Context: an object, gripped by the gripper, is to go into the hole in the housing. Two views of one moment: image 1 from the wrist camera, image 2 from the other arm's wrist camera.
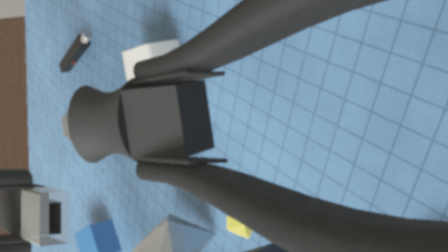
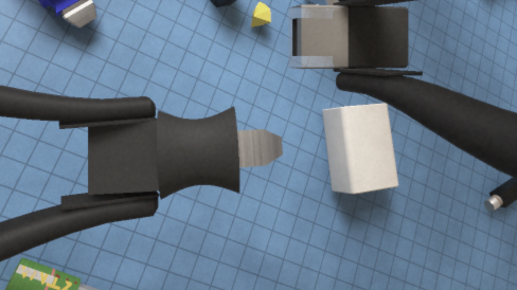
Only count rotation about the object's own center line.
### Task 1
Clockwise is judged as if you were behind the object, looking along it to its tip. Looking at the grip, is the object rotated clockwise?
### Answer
No
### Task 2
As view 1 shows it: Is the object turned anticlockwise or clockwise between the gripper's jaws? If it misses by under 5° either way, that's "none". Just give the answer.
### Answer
Anticlockwise
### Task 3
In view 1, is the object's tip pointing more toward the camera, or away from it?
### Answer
Away
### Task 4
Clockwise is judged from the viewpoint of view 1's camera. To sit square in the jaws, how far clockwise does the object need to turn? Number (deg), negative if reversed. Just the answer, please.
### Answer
9
